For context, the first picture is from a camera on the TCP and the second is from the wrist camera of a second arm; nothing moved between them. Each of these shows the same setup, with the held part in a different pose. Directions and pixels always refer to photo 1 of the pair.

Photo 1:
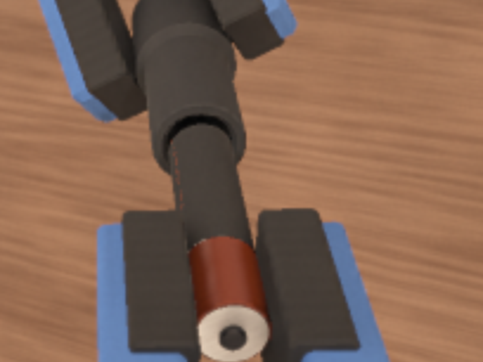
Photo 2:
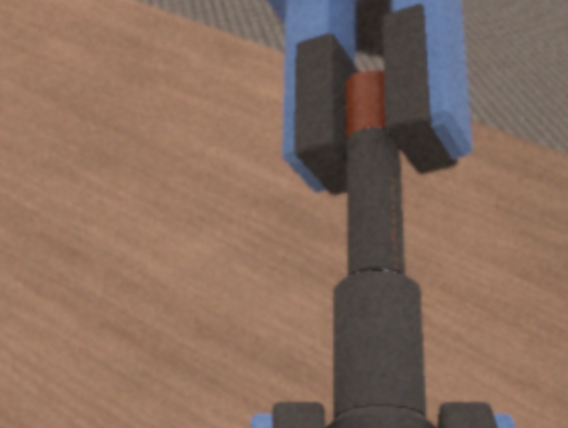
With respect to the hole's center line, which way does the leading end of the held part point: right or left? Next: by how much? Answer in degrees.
0 degrees
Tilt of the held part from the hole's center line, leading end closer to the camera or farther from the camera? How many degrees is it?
0 degrees
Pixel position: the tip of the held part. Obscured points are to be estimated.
(200, 150)
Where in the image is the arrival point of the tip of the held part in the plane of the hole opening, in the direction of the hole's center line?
(199, 144)

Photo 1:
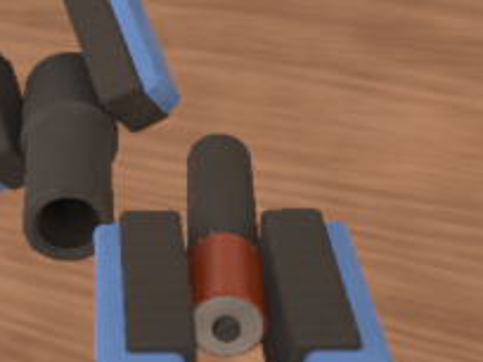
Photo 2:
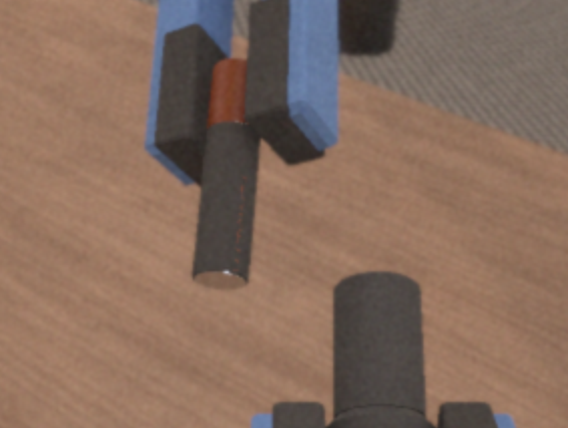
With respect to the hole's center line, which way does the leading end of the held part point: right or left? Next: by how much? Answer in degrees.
5 degrees right
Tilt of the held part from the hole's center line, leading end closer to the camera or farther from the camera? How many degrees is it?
5 degrees farther
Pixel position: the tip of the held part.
(219, 160)
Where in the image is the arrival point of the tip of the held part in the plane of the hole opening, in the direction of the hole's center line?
(218, 158)

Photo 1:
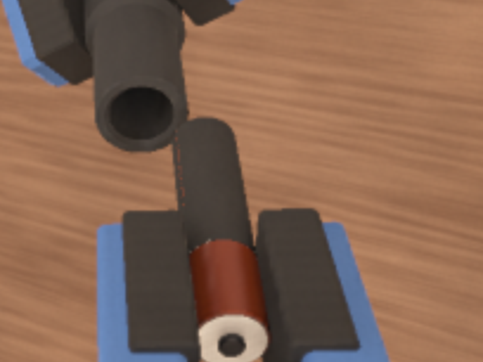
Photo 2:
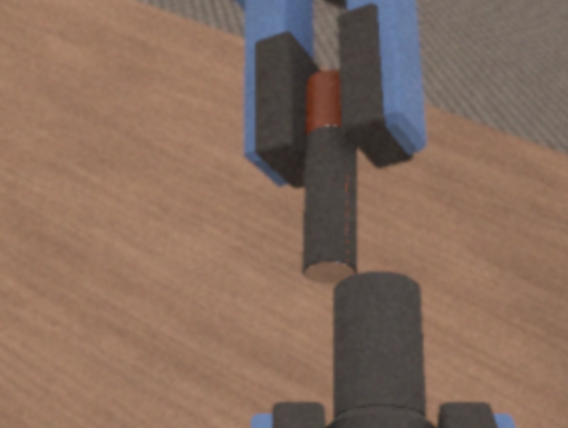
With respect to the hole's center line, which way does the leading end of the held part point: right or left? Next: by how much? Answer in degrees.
1 degree right
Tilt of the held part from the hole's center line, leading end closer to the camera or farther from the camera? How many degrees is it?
0 degrees
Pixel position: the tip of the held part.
(203, 141)
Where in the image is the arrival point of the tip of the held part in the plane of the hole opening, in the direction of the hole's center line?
(200, 121)

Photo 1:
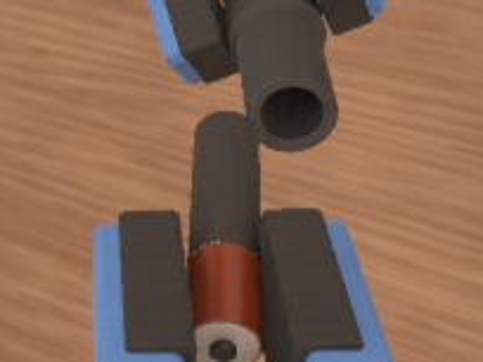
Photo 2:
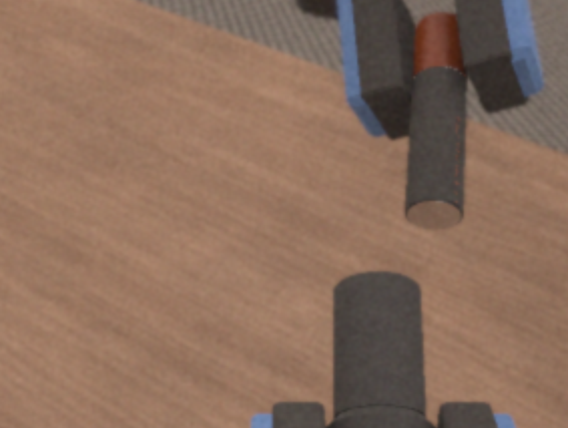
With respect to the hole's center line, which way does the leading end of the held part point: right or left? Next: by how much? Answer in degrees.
5 degrees right
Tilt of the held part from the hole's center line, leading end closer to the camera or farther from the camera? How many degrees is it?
3 degrees closer
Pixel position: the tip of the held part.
(226, 134)
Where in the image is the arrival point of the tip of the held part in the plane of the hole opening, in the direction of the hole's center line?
(222, 98)
